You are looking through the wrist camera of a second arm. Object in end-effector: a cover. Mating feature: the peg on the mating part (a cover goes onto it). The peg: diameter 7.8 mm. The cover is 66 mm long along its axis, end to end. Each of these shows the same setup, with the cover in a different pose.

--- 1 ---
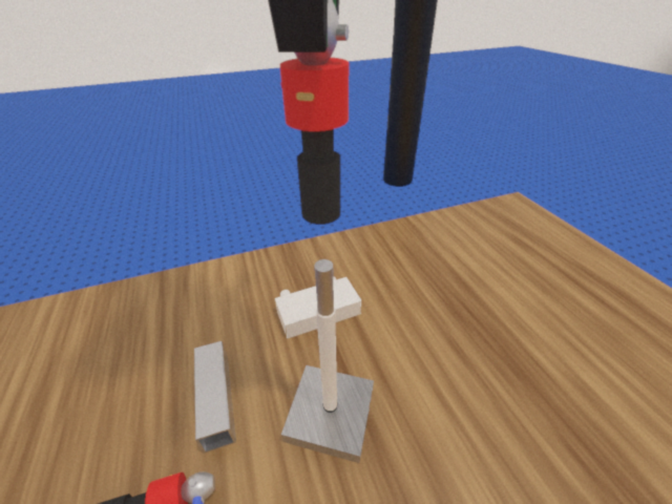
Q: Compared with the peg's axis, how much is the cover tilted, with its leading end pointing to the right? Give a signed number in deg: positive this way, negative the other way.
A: 0.0
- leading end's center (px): (321, 214)
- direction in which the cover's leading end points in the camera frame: [0.02, 0.77, 0.63]

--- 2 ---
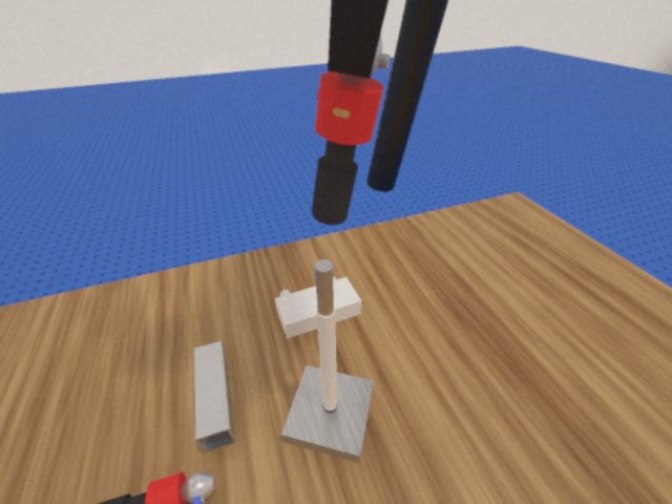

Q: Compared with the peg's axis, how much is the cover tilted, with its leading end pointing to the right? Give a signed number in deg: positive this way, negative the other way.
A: -9.3
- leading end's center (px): (329, 214)
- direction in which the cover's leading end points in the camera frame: [-0.14, 0.73, 0.67]

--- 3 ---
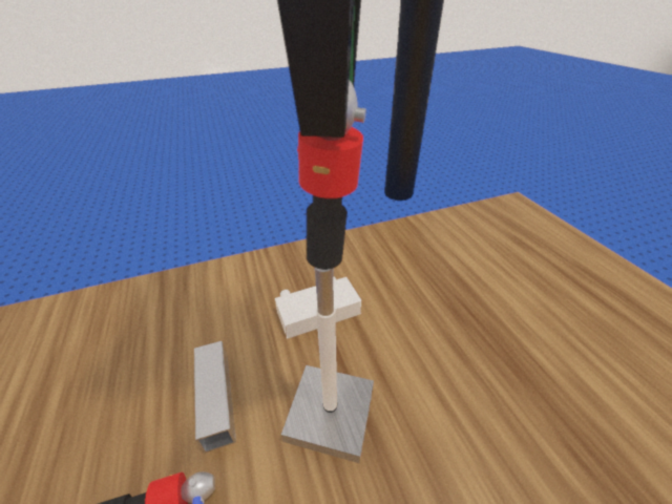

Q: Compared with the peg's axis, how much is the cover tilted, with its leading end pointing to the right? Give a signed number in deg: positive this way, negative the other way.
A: -4.1
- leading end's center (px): (324, 257)
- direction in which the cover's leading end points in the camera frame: [-0.05, 0.73, 0.68]

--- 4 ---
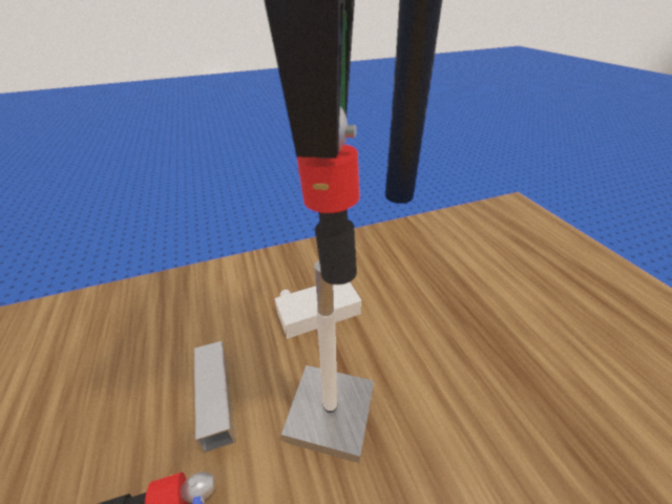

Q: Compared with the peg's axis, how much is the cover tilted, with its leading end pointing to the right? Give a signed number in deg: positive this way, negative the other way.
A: 3.9
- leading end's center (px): (339, 273)
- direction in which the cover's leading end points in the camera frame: [0.09, 0.79, 0.60]

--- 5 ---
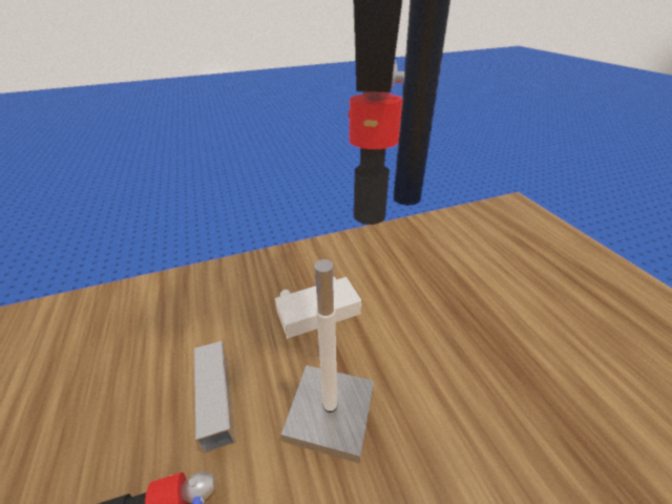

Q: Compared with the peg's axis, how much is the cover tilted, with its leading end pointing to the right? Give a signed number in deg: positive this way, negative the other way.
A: -0.1
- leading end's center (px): (369, 216)
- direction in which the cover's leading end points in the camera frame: [0.02, 0.81, 0.58]

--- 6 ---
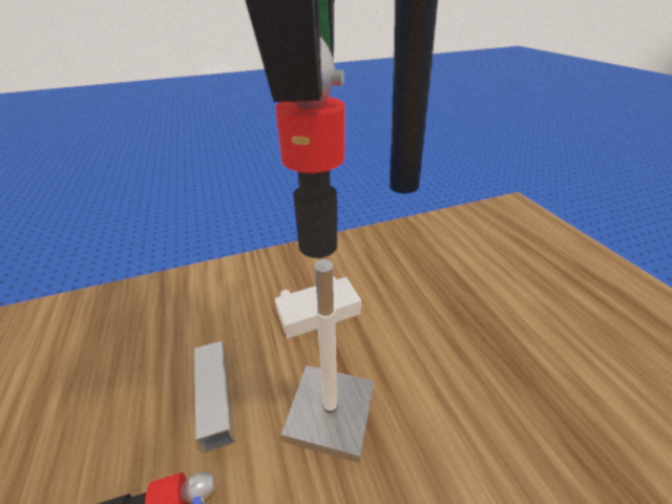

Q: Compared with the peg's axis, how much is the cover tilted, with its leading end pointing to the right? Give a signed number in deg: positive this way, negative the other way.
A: 0.0
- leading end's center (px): (318, 246)
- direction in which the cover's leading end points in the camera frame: [0.02, 0.77, 0.63]

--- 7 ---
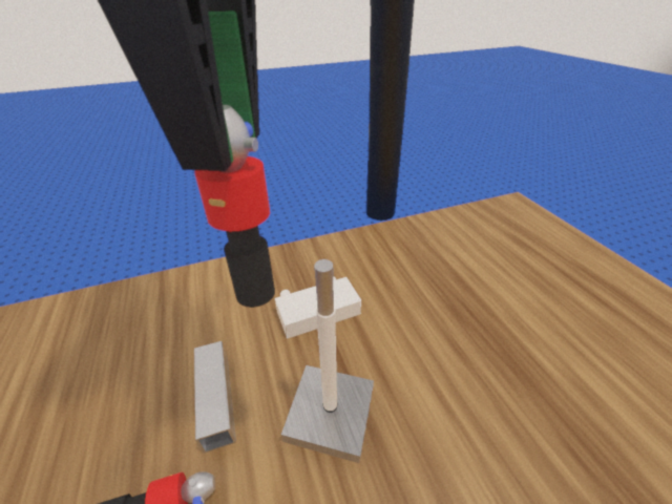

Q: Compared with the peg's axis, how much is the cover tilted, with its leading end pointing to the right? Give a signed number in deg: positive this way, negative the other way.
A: -0.5
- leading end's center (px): (255, 294)
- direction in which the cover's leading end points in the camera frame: [0.02, 0.80, 0.59]

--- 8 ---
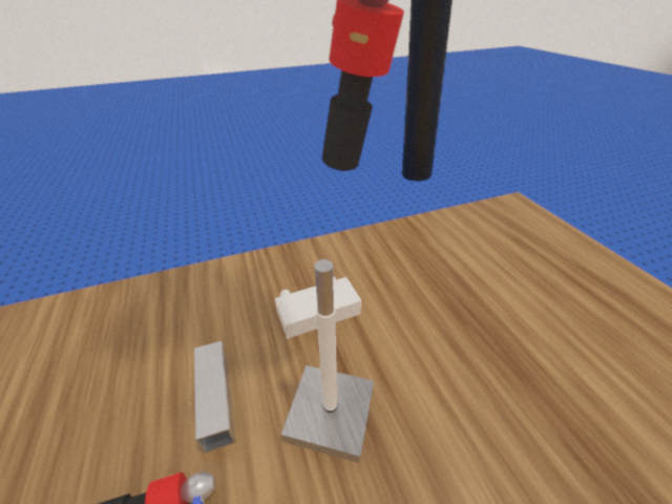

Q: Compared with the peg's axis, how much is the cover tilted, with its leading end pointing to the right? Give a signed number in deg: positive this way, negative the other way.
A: -9.9
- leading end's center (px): (340, 160)
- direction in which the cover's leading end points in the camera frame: [-0.15, 0.68, 0.71]
